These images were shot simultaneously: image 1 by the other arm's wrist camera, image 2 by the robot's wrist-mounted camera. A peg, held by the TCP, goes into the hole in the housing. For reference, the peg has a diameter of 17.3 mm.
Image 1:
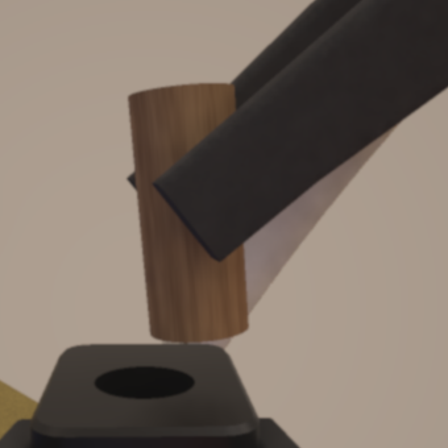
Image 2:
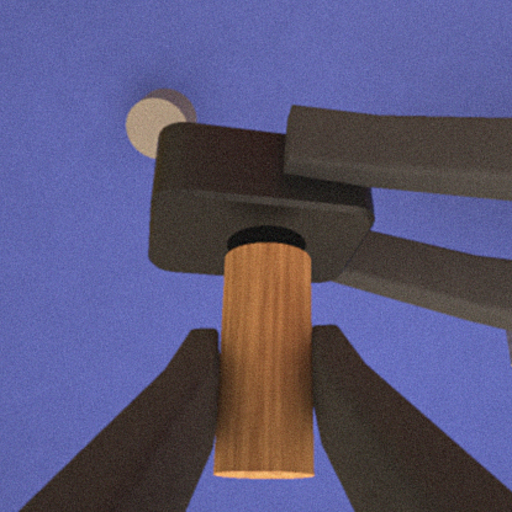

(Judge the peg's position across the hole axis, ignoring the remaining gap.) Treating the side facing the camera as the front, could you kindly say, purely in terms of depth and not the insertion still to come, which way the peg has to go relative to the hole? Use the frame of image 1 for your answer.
Toward the front
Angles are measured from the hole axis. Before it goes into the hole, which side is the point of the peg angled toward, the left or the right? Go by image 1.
It's angled toward the right.
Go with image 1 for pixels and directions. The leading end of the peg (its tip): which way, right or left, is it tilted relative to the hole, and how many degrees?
Right, 5°
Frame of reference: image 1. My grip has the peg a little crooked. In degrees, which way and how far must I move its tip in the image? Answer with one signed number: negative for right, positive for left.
5°
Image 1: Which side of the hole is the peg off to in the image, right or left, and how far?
Right, 10 mm
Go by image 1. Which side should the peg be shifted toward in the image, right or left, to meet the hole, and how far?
Left, 10 mm
